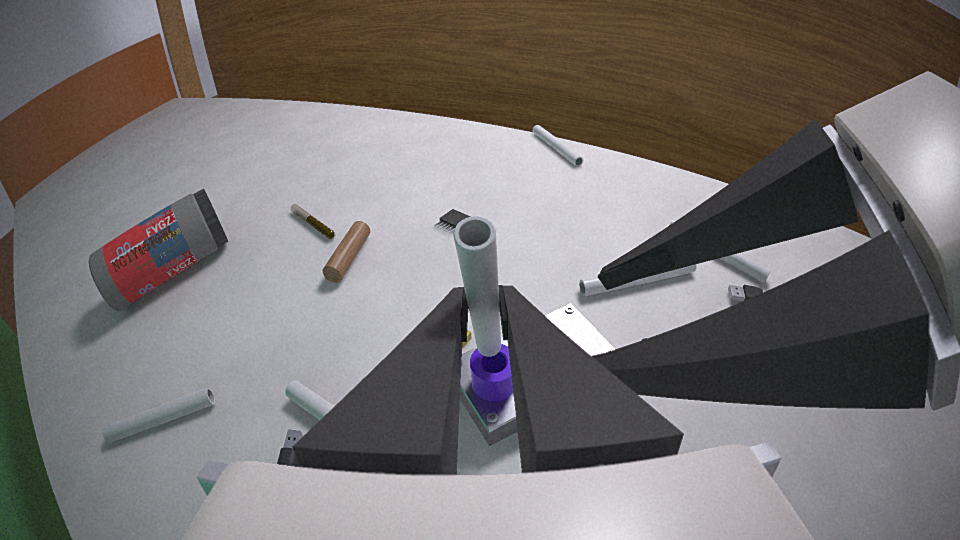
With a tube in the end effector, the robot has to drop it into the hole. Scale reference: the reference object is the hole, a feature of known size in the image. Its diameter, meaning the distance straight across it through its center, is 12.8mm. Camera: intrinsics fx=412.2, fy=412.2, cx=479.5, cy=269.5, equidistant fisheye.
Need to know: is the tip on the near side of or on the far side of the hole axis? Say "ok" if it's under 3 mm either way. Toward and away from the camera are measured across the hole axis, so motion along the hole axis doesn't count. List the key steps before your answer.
Tip at (489, 345), hole at (493, 361)
Gap along the axis ≈ 6.6 mm
Pushed straight in, it lands at (489, 353)
Its miss has a component of 8.7 px to the far side
Scale that way ≈ 1.61 px/mm
Offset = 8.7 / 1.61 = 5.4 mm
=> far side
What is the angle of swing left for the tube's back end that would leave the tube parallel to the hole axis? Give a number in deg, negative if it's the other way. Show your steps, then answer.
Tip at (489, 345)
50 mm back along its center line: (483, 302)
If it were straight, that would be at (486, 269)
The difference has a component of 3.3 px left
At about 2.55 px/mm, that's 3.3 / 2.55 = 1.3 mm
Its back end leans asin(1.3 / 50) = 1° that way, so its tip points right
=> -1
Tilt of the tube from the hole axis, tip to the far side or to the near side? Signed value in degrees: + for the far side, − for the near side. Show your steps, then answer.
If it were straight, the tube would be seen about 38° from end-on
It's seen about 19° from end-on
Its back end leans 38 - 19 = 19° to the near side, so its tip points to the far side
=> 19
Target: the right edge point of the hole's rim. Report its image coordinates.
(506, 361)
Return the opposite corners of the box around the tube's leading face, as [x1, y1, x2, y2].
[476, 333, 501, 356]
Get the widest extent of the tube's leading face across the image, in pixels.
24
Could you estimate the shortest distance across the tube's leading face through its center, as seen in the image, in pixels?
23
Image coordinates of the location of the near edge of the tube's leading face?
(489, 356)
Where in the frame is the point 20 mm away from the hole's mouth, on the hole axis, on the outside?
(493, 336)
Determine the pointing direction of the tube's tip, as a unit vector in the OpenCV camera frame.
[0.06, 0.49, 0.87]
